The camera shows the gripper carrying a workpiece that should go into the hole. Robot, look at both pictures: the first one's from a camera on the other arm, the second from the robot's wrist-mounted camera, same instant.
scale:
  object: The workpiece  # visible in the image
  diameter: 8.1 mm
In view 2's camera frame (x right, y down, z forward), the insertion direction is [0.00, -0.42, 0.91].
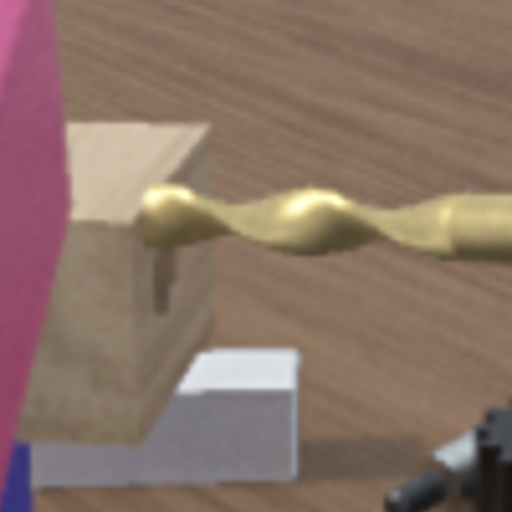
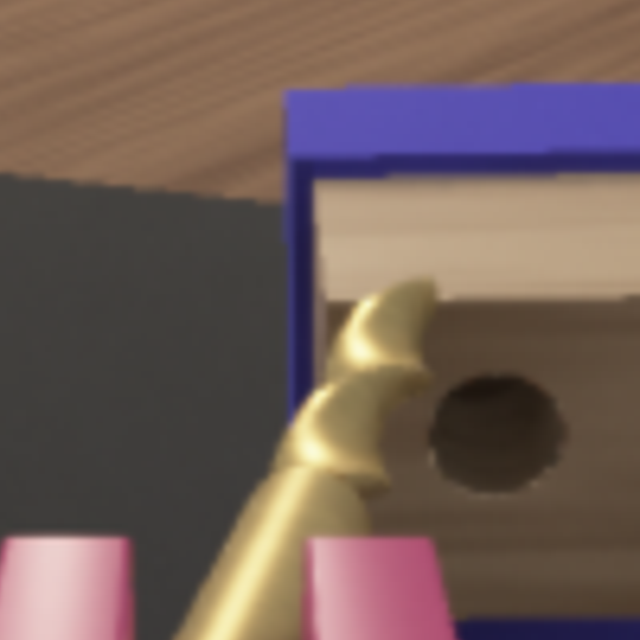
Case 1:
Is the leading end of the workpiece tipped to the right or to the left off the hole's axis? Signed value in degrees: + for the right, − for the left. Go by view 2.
+11

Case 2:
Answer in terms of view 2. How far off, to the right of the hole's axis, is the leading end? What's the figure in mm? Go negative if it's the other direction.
-5.2

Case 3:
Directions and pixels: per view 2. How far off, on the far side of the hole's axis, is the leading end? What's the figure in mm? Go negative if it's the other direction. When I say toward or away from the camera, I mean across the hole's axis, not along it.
-12.0

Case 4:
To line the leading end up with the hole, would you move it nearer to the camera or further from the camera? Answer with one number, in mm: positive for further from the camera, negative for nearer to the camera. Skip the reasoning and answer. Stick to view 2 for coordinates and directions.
+12.0

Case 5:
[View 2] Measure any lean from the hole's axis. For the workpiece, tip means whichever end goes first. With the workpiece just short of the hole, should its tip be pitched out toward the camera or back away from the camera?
Out toward the camera

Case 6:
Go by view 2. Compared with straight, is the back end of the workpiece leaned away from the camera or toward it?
Toward the camera
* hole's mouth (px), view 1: (164, 276)
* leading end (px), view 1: (150, 215)
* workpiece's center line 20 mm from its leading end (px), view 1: (297, 221)
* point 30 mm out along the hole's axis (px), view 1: (397, 285)
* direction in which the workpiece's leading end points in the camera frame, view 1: [-0.94, 0.02, 0.35]
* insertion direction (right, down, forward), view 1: [-0.99, -0.01, 0.13]
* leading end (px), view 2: (405, 318)
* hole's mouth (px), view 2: (496, 436)
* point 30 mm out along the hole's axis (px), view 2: (538, 623)
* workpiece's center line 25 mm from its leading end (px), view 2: (351, 432)
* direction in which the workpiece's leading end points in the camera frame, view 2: [0.22, -0.34, 0.91]
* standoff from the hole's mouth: 0.6 mm
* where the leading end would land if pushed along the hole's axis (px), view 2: (405, 315)
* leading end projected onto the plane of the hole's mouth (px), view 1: (145, 215)
